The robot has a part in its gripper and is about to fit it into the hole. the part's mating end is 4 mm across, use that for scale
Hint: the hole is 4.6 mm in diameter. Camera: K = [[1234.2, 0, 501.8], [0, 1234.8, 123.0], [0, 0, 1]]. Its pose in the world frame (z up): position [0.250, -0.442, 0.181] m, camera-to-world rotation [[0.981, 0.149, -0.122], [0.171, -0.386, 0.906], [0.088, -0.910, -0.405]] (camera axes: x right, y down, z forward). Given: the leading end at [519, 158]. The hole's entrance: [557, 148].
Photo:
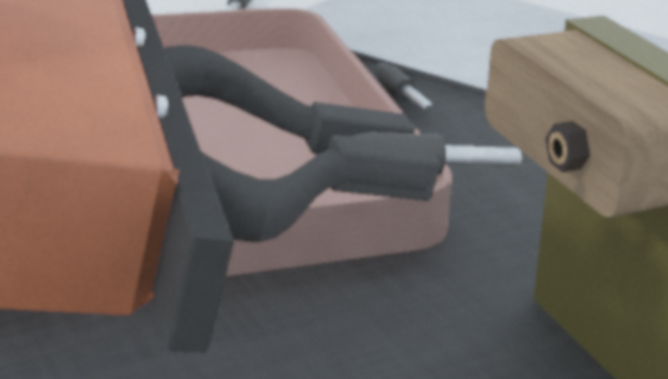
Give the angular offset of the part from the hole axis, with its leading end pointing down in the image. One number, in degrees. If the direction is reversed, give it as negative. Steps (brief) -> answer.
Leading end at [519, 158]
10 mm back along its center line: [475, 156]
If it were straight, that would be at [477, 165]
The difference has a component of 9.0 px up in the image
At about 4.87 px/mm, that's 9.0 / 4.87 = 1.8 mm
Its rear end leans asin(1.8 / 10) = 10° that way, so its leading end points down in the image
=> 10
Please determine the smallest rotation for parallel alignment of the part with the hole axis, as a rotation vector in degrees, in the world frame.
[5, -5, 9]
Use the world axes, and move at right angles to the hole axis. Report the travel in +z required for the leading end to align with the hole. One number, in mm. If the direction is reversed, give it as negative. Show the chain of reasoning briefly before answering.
Move down in the image ≈ -0.7 mm, along [0.32, -0.38, -0.87]
Move away from the camera ≈ 3.9 mm, along [-0.56, 0.67, -0.49]
z: -0.7 × -0.87 + 3.9 × -0.49 = -1.3 mm
=> -1.3
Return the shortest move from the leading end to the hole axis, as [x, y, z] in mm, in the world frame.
[-2.4, 2.9, -1.3]
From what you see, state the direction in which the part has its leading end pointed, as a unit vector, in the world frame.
[0.85, 0.51, -0.12]
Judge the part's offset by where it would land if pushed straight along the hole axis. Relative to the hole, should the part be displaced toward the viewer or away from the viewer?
Away from the viewer
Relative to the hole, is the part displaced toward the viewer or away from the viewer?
Toward the viewer
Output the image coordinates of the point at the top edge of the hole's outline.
[556, 137]
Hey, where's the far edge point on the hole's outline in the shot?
[552, 149]
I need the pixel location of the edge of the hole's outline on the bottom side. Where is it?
[559, 158]
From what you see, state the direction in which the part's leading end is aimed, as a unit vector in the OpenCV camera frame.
[0.91, 0.04, 0.41]
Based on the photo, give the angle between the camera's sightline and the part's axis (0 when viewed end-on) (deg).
65°
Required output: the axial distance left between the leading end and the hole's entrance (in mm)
12.1 mm
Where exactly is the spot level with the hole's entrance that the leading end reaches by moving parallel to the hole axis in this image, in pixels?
[567, 149]
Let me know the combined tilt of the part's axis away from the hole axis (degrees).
11°
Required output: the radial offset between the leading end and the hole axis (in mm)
4.0 mm
